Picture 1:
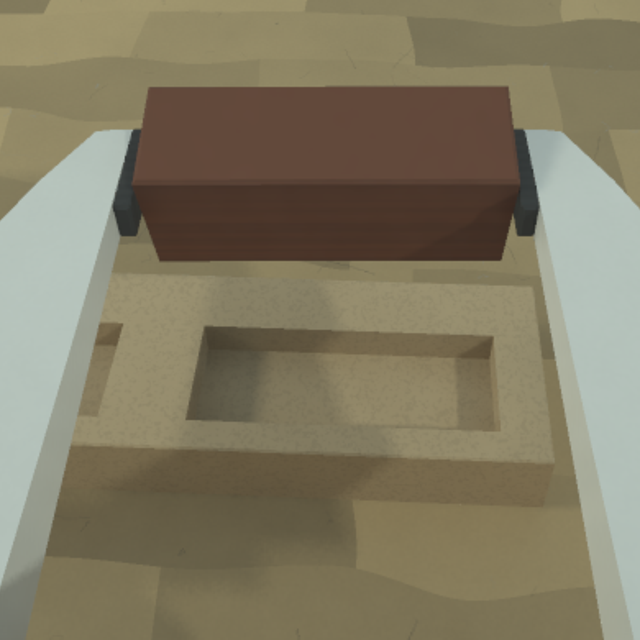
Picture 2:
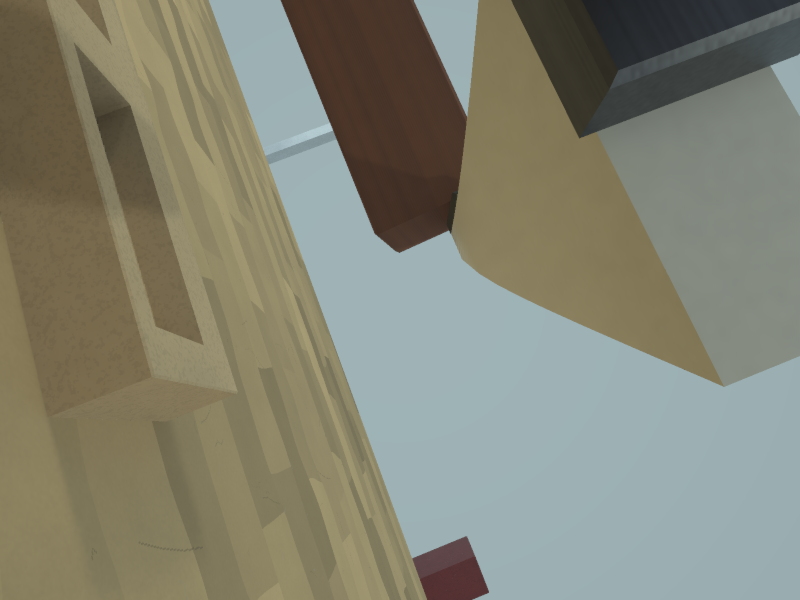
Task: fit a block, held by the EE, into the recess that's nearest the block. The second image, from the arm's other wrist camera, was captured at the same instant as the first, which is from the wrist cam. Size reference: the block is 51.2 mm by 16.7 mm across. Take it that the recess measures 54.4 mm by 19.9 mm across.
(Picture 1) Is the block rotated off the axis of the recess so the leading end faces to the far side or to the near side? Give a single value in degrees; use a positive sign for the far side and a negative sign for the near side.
12

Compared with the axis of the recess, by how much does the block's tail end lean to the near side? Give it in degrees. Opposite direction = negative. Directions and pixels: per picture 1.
12

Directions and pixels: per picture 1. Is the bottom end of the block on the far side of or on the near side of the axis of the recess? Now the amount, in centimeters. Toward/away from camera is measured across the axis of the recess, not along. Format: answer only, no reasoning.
far side, 0.4 cm

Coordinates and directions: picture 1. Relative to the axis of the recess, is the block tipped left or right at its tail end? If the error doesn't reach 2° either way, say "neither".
neither

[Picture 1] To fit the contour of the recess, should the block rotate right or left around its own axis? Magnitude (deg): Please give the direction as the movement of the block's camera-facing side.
left, 2°
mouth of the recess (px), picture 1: [345, 376]
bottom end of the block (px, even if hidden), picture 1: [331, 215]
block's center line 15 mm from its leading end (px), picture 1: [328, 160]
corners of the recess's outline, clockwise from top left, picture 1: [204, 325], [493, 335], [501, 431], [185, 419]
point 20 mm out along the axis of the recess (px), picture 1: [344, 307]
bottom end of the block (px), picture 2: [338, 125]
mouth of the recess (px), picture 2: [140, 198]
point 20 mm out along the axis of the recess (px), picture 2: [245, 159]
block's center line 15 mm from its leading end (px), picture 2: [409, 90]
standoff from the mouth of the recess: 3.8 cm
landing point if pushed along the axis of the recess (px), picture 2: [147, 196]
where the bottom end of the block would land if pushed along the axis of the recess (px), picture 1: [335, 359]

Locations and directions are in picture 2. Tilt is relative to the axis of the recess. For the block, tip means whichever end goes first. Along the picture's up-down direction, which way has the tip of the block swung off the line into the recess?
Downward

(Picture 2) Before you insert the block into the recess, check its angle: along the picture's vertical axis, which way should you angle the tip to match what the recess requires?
Up
